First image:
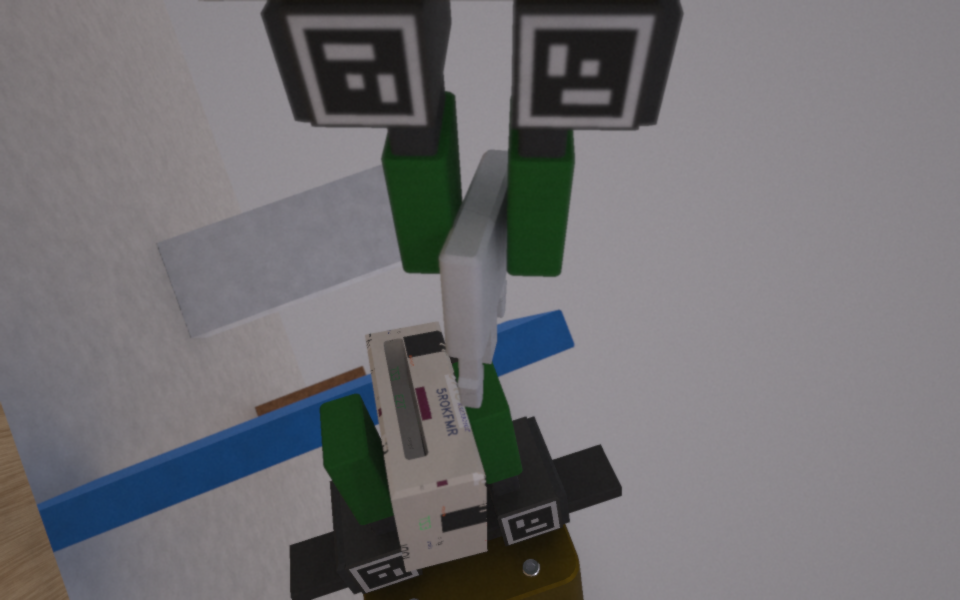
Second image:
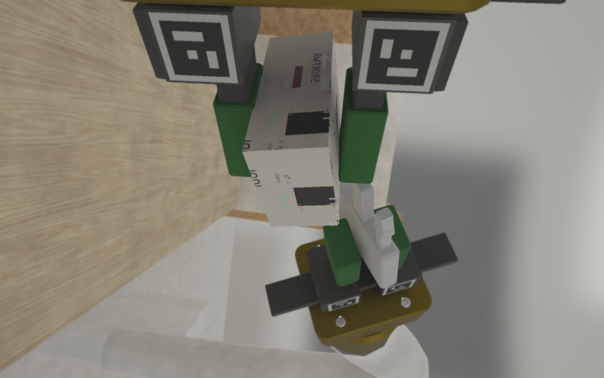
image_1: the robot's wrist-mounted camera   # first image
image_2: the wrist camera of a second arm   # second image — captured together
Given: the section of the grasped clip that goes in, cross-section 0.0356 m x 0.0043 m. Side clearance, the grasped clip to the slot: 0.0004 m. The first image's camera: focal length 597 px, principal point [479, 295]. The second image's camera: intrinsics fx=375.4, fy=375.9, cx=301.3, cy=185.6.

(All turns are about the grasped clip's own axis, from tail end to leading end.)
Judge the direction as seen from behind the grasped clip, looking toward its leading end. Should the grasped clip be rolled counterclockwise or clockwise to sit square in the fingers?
Counterclockwise
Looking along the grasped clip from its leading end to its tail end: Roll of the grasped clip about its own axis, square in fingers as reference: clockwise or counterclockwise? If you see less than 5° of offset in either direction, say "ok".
Counterclockwise
